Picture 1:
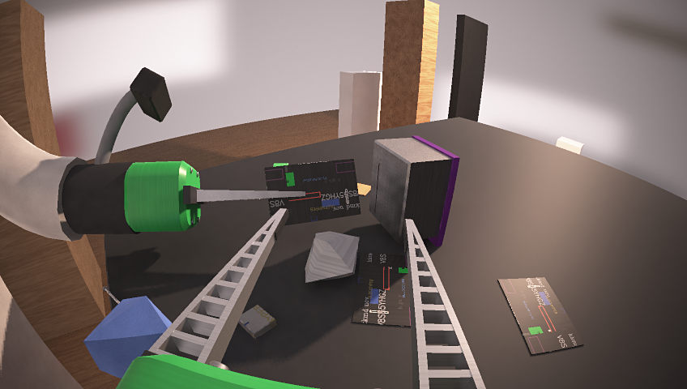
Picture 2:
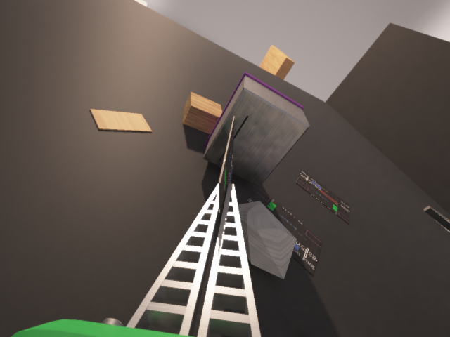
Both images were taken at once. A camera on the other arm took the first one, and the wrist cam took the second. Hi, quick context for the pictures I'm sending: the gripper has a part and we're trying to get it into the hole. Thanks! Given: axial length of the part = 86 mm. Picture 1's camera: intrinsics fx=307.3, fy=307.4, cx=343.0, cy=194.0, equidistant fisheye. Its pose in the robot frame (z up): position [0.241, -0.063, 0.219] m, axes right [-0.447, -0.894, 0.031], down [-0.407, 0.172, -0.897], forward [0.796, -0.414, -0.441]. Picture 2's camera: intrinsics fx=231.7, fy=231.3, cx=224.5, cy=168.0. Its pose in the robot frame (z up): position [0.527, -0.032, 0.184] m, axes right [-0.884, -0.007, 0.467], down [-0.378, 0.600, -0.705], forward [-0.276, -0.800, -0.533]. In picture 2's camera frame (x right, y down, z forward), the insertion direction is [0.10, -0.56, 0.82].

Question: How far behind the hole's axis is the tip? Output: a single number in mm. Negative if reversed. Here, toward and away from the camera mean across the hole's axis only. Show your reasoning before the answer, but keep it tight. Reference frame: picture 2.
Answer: Picture 2: tip at (232, 146), hole at (232, 140)
Picture 1: tip at (357, 186), hole at (377, 188)
Let g be the gap along the axis, d the offset away from picture 2's camera, and s the offset to the right in picture 2
s ≈ 1.3 mm
In picture 2 it looks 5.3 mm out along the axis: 0.46 g + 0.89 d - 0.01 s = 5.3
In picture 1 it looks 18.3 mm out along the axis: 0.9 g + 0.05 d - 0.42 s = 18.3
Solving: g = 21.2 mm, d = -5.0 mm
Answer: -5.0
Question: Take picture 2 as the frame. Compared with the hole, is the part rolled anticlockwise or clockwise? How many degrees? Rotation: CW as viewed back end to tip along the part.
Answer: anticlockwise, 27°
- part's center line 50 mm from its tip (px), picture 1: (306, 192)
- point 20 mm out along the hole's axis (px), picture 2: (230, 150)
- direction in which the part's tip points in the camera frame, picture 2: [0.11, -0.55, 0.83]
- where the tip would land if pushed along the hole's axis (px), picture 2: (234, 135)
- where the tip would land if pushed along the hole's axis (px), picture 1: (377, 183)
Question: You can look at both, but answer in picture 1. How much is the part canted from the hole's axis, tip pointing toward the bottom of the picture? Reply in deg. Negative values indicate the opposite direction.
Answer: 0
